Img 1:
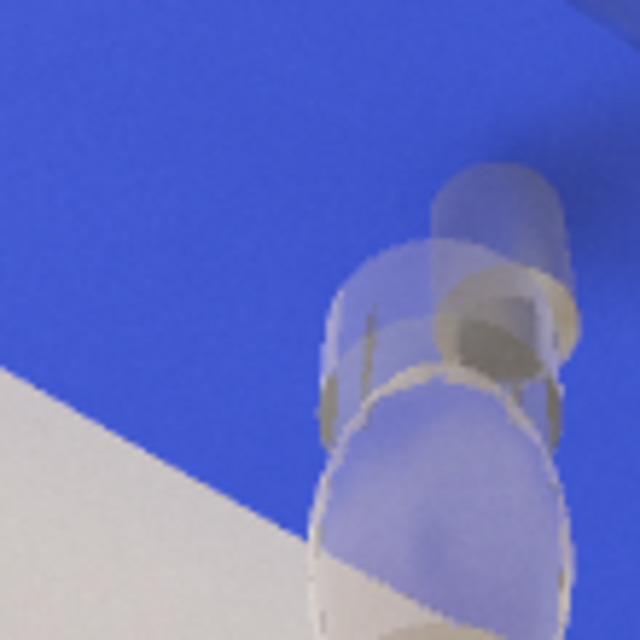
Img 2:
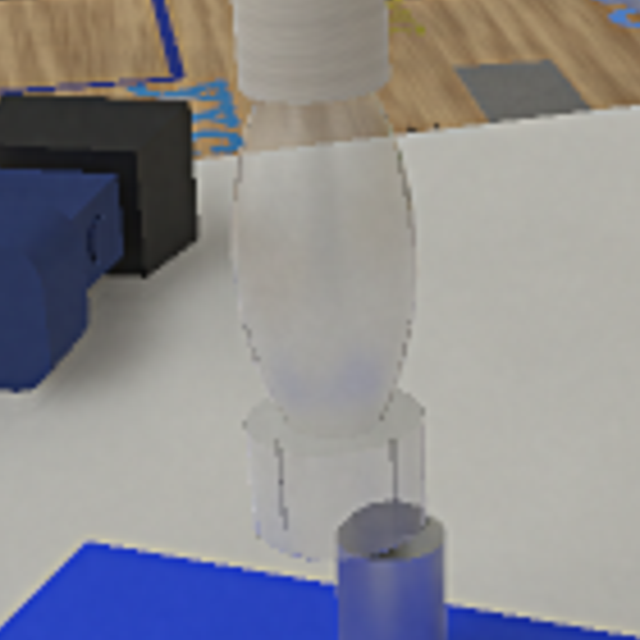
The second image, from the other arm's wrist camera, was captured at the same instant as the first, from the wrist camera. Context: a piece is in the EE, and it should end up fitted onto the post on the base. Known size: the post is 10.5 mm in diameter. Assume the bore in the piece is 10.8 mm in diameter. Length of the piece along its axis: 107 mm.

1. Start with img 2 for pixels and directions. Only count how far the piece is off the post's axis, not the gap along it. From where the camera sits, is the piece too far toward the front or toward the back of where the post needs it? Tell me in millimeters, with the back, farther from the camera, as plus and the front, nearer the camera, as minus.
-0.8 mm
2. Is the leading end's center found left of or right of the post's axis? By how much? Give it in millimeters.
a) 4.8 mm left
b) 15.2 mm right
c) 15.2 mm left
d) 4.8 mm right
a
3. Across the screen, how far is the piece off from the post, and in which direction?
4.8 mm to the left
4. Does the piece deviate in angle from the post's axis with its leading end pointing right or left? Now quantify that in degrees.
2 degrees right
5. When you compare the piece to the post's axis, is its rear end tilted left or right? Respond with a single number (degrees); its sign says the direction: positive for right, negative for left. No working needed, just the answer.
-2
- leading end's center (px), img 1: x=440, y=338
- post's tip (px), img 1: x=507, y=339
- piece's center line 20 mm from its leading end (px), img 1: x=440, y=499
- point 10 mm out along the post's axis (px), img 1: x=515, y=417
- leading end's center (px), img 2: x=340, y=520
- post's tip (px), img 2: x=390, y=518
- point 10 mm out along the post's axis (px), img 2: x=389, y=422
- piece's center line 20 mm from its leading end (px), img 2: x=328, y=319
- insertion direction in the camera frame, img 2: [0.04, 0.83, 0.56]
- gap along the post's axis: 0.4 mm
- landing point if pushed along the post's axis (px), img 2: x=340, y=524
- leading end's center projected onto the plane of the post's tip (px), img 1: x=440, y=335
